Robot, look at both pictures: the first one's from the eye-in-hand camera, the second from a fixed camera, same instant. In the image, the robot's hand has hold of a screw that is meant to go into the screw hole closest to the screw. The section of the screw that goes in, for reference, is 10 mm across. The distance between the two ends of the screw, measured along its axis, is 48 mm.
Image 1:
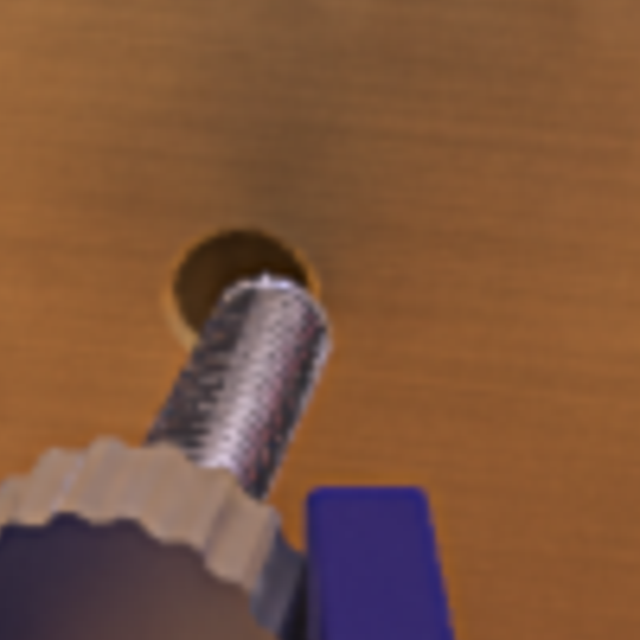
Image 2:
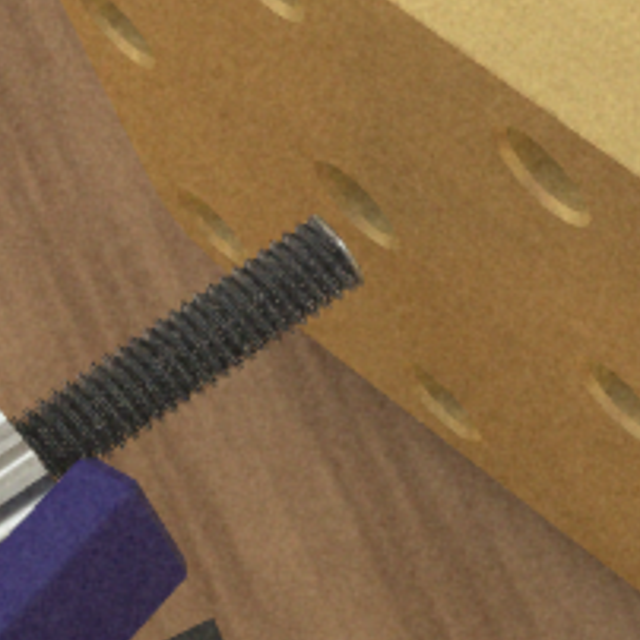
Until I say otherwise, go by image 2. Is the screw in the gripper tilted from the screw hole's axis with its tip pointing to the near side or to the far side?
Near side
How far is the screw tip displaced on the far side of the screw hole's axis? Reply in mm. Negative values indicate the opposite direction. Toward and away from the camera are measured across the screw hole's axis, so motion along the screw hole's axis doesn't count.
-1.8
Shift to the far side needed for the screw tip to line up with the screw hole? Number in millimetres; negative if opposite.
1.8
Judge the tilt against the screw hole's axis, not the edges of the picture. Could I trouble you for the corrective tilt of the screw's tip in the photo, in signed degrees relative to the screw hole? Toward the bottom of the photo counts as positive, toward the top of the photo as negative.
-6°
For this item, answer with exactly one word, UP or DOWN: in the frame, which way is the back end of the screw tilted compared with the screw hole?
UP
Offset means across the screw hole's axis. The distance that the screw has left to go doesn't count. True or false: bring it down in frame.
False
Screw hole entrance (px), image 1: (240, 298)
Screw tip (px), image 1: (272, 331)
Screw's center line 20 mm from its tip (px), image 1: (211, 456)
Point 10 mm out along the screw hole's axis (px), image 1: (228, 358)
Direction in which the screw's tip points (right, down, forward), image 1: [0.27, -0.43, 0.86]
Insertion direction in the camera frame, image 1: [0.13, -0.45, 0.88]
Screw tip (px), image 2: (339, 248)
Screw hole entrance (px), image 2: (356, 205)
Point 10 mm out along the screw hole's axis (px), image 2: (287, 264)
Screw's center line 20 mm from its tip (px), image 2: (181, 355)
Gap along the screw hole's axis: 5.0 mm
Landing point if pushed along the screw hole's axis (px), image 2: (374, 218)
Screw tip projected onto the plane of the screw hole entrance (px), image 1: (277, 301)
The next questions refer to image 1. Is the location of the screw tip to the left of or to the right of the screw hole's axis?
Right
